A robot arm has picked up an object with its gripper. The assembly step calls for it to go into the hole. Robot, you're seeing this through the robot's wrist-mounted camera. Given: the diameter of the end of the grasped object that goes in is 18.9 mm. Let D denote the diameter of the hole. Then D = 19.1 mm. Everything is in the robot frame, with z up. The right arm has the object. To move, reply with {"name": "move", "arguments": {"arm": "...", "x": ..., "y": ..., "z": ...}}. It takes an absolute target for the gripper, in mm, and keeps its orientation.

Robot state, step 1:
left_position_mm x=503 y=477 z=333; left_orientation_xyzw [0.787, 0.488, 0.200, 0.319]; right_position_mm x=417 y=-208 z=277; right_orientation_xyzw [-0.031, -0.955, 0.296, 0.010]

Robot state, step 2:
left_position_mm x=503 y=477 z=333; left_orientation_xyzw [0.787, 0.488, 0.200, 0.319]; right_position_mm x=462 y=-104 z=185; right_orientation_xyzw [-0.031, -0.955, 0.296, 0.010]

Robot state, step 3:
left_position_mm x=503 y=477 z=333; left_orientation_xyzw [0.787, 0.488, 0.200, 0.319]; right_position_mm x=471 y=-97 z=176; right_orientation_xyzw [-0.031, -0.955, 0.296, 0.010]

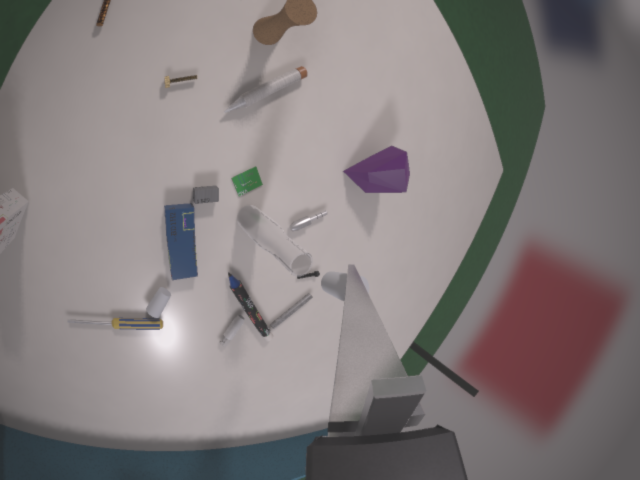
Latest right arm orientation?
[-0.031, -0.955, 0.296, 0.010]

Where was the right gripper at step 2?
x=462 y=-104 z=185

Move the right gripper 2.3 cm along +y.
{"name": "move", "arguments": {"arm": "right", "x": 471, "y": -74, "z": 176}}

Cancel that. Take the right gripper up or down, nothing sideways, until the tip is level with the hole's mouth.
{"name": "move", "arguments": {"arm": "right", "x": 471, "y": -97, "z": 144}}
